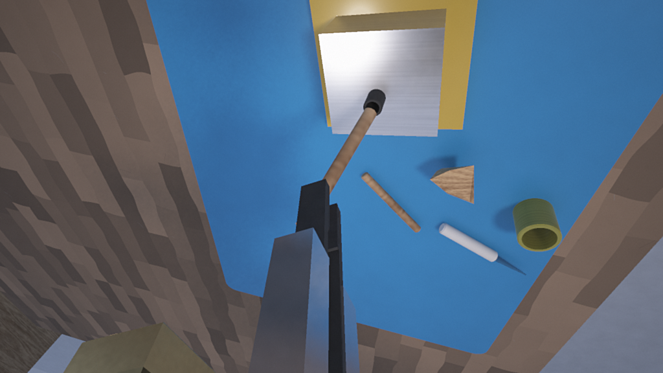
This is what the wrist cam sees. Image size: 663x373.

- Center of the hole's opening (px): [372, 108]
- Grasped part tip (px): [371, 111]
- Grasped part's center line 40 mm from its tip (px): [330, 178]
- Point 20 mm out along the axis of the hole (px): [364, 128]
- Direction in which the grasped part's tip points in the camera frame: [0.48, -0.81, 0.33]
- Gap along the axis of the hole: 3 mm
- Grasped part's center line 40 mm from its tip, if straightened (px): [353, 158]
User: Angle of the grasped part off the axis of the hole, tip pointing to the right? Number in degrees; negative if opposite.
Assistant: 8
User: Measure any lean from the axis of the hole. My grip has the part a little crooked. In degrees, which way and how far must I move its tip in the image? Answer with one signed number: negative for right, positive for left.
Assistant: 8°
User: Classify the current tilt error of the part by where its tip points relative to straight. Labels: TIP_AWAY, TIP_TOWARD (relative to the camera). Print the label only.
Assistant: TIP_TOWARD
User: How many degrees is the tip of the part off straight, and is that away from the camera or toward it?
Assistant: 28°, toward the camera
